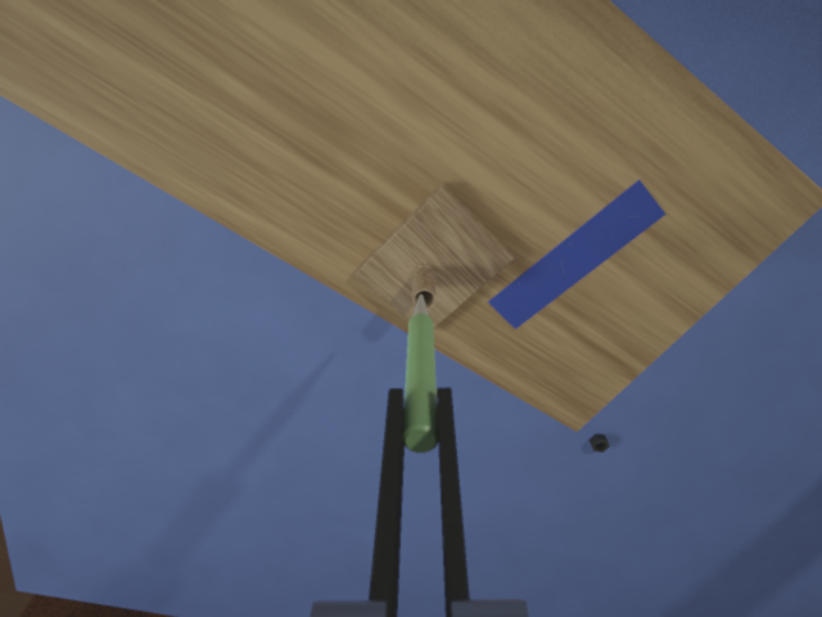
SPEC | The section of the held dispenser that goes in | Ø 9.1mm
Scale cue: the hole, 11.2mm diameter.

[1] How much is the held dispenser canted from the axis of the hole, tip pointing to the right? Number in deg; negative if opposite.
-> 0.0

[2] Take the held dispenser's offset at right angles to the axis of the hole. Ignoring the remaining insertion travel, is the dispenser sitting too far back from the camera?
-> No.

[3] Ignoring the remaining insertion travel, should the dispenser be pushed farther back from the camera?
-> Yes.

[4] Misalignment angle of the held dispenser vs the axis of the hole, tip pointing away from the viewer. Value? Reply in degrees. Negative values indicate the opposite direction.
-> 2.2

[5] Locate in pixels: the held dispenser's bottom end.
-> (421, 296)

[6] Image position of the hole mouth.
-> (424, 299)

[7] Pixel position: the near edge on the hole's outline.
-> (424, 290)

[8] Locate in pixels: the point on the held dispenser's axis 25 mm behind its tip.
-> (421, 317)

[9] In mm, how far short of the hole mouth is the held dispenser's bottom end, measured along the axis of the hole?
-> 29.0 mm

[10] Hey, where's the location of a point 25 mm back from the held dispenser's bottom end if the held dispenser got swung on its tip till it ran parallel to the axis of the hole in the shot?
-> (421, 319)

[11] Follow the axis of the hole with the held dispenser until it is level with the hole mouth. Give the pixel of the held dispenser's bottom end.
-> (421, 273)
